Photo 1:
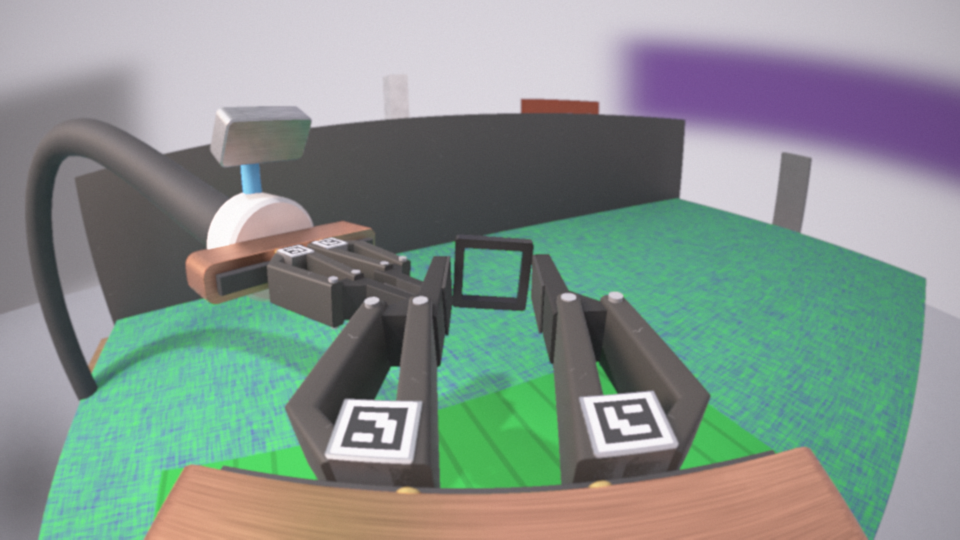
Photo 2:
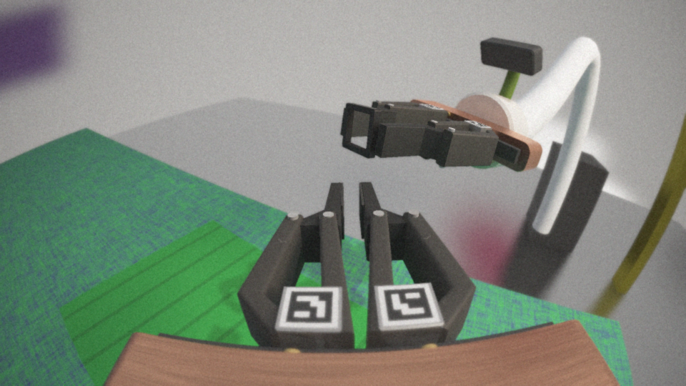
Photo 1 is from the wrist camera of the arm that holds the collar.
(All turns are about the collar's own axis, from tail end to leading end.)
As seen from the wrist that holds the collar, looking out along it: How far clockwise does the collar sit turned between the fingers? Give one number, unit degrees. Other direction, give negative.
5
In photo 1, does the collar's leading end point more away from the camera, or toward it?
Away
